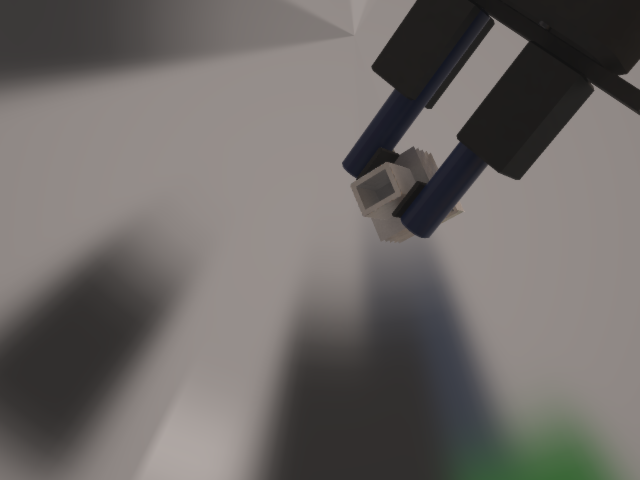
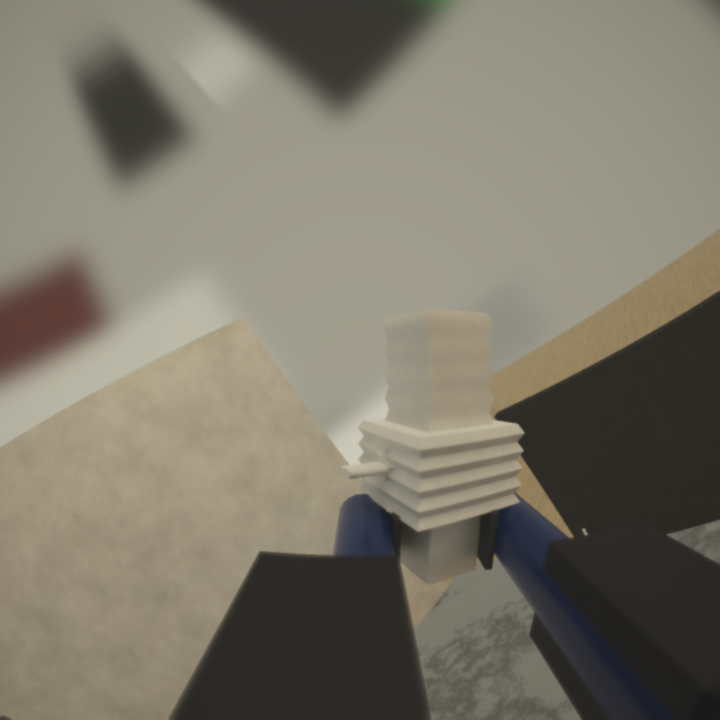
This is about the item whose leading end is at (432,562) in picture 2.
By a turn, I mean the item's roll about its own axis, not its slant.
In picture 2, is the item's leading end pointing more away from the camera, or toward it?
away
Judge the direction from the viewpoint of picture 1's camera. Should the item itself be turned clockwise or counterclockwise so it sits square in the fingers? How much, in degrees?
counterclockwise, 23.4°
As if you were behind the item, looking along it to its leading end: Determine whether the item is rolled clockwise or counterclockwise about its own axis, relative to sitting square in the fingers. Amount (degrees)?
counterclockwise, 23.4°
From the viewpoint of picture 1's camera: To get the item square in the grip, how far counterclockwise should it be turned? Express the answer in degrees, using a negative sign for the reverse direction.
23.4
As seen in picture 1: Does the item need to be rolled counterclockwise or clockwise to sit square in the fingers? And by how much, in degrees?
counterclockwise, 23.4°
